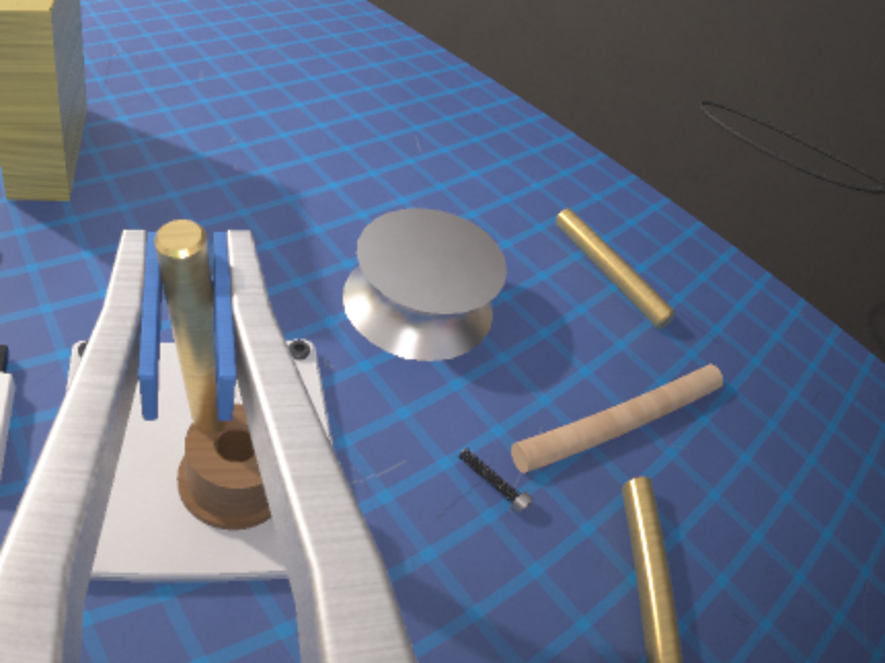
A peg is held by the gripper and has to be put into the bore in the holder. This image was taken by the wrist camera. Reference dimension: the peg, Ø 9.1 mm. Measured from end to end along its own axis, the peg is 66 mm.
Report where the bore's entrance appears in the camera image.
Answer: (236, 444)
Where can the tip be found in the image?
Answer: (210, 417)
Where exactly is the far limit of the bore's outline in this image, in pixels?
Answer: (237, 428)
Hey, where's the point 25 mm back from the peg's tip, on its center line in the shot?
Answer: (201, 363)
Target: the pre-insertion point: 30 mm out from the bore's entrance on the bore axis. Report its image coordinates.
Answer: (243, 371)
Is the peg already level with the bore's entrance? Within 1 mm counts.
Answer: yes
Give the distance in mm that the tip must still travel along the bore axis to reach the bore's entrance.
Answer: 0.6 mm
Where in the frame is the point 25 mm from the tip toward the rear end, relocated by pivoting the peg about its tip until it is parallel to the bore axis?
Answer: (212, 356)
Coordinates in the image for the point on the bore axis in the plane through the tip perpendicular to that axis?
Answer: (236, 443)
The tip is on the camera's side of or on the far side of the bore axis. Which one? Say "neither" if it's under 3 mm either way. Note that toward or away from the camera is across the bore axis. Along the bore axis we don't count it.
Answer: far side
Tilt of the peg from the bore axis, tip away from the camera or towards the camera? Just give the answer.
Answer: away
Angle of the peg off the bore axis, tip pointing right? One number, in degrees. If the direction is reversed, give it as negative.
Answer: 5
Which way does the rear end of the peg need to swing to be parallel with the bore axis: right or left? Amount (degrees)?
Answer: 5° right
